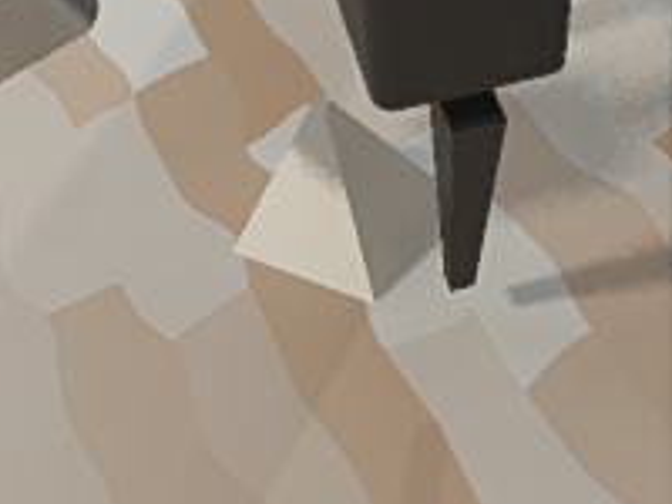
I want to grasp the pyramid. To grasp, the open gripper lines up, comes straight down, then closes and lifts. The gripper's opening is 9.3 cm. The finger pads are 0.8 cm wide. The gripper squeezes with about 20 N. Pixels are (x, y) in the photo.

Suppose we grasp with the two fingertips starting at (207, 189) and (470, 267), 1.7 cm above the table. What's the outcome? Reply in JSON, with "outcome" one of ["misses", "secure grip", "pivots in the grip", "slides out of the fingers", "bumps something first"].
{"outcome": "secure grip"}
